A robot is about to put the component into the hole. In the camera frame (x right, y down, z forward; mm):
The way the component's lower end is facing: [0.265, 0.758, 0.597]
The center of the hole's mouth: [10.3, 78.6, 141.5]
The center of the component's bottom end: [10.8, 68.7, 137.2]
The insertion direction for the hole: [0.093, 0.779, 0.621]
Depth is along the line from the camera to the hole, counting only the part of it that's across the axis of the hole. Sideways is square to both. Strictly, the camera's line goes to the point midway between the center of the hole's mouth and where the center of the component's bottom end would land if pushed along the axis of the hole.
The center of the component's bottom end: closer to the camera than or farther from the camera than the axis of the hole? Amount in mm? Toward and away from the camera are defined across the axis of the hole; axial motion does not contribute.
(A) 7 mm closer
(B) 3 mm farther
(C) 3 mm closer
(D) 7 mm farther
B
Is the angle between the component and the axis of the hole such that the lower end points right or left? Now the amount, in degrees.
10.0° right
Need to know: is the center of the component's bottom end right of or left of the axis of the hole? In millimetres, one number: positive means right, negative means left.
2
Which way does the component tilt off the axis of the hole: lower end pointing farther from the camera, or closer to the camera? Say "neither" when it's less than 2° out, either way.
neither
